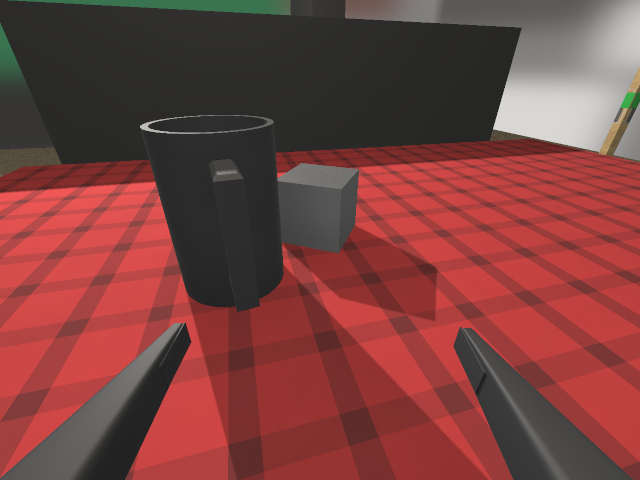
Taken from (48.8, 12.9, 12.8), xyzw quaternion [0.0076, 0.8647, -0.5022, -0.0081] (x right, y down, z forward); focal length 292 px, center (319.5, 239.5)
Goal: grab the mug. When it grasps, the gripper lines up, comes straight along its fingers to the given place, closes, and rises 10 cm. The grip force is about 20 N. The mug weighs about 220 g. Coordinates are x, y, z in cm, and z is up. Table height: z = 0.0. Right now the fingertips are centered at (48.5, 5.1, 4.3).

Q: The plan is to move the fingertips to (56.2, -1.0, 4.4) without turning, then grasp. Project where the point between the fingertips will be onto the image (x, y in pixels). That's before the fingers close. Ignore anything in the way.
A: (179, 249)

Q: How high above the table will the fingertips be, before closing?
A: 4.4 cm

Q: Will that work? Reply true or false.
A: true

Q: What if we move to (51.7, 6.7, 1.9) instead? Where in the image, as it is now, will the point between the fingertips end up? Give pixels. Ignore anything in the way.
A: (236, 416)

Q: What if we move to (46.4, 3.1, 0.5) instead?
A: (362, 357)

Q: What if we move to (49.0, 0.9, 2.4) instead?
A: (310, 298)

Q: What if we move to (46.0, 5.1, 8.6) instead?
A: (405, 234)

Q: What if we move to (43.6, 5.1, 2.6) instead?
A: (442, 363)

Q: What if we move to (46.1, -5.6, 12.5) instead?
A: (362, 79)

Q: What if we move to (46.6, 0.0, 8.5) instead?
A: (361, 181)
